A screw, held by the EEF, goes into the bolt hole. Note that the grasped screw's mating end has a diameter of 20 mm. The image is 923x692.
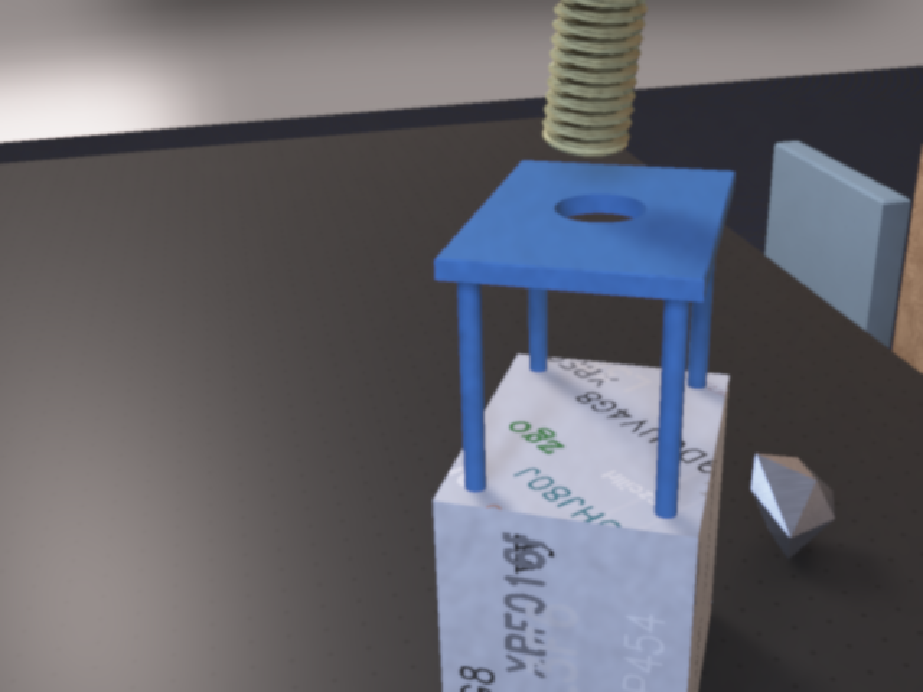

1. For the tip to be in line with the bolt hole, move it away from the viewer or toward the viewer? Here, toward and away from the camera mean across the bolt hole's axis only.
Toward
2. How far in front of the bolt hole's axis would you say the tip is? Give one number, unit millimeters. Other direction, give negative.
-8.4
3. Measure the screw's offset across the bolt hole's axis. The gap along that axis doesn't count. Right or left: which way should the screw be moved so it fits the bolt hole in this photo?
right
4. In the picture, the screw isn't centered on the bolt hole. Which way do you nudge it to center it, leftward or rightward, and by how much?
Rightward, 3.7 mm
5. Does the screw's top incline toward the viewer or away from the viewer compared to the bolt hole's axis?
Toward
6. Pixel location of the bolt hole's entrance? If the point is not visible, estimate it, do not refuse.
(600, 207)
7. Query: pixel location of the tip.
(584, 140)
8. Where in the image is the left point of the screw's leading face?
(545, 136)
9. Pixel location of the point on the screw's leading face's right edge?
(624, 143)
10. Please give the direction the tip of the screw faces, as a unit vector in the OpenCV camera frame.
[-0.05, 0.83, 0.55]
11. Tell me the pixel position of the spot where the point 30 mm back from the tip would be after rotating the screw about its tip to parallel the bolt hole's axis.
(586, 3)
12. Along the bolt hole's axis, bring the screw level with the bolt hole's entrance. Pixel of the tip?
(584, 196)
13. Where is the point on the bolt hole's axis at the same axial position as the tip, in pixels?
(601, 150)
